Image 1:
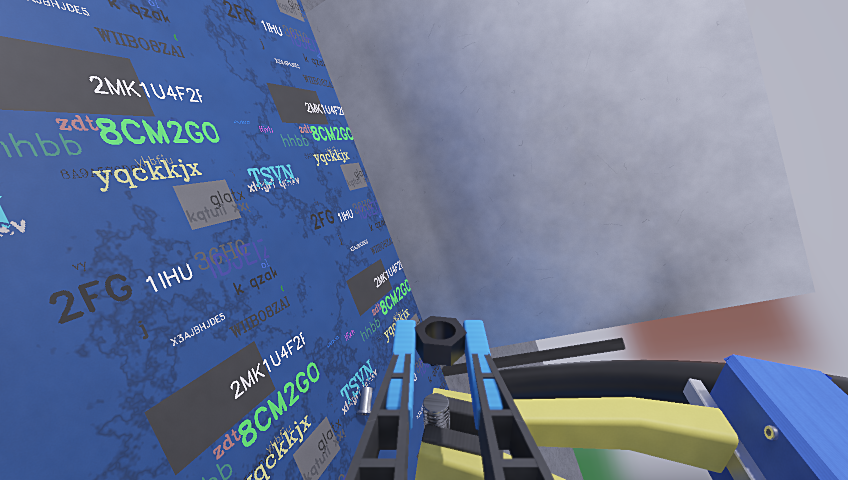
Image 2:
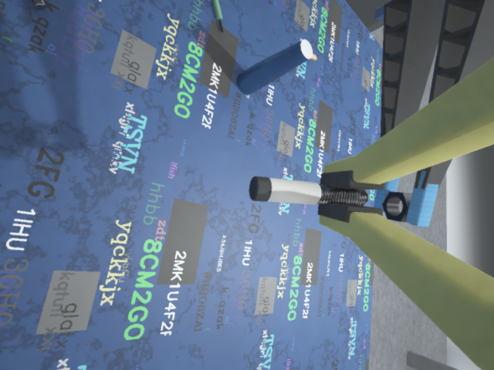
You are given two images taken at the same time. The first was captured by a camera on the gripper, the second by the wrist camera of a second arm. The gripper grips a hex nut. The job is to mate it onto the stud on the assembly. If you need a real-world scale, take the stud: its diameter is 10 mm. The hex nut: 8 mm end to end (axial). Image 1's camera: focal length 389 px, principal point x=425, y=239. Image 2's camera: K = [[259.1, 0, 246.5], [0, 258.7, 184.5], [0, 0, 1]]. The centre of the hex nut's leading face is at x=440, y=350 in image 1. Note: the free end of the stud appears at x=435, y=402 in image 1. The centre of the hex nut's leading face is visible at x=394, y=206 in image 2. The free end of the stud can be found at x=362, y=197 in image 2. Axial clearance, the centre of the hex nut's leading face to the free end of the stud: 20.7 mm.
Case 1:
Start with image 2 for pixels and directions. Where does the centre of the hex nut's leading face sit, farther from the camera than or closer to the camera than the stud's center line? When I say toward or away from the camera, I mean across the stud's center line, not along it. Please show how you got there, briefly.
Image 2: leading end at x=394, y=206, stud at x=362, y=197
Image 1: leading end at x=440, y=350, stud at x=435, y=402
Let g be the gap along the axis, d the offset away from image 2's camera, and s the offset downward in image 2
s ≈ 3.3 mm
In image 2 it looks 16.5 mm out along the axis: 0.74 g - 0.68 d + 0.01 s = 16.5
In image 1 it looks 2.5 mm across the axis (right is positive): -0.98 d + 0.21 s = 2.5
Solving: g = 20.6 mm, d = -1.8 mm
Final answer: Closer
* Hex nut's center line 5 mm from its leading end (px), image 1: x=440, y=338
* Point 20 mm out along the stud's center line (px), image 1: x=433, y=357
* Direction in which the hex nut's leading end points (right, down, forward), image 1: [0.00, 0.92, 0.39]
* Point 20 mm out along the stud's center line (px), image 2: x=391, y=200
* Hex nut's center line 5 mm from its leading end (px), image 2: x=401, y=206
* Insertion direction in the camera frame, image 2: [-0.95, -0.08, -0.32]
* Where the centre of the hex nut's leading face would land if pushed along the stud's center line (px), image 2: x=364, y=203
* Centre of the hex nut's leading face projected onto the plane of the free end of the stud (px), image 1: x=442, y=396
